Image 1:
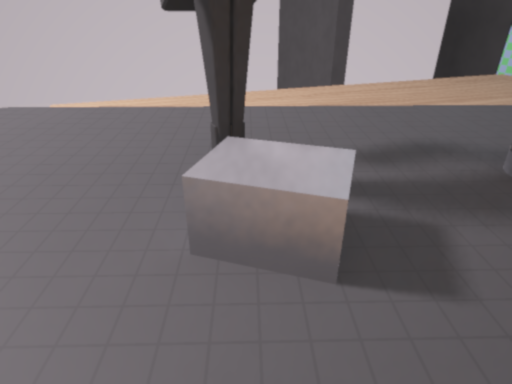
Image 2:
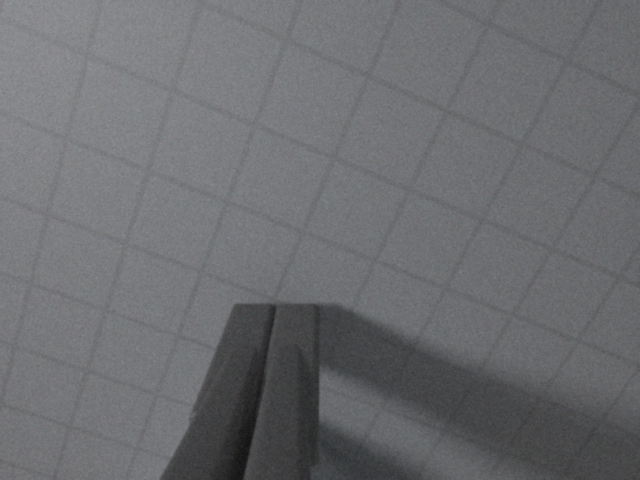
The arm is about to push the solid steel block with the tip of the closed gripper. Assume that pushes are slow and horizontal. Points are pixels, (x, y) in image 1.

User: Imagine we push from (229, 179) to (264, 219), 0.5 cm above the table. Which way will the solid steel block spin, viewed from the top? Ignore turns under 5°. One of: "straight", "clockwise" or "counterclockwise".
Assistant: counterclockwise
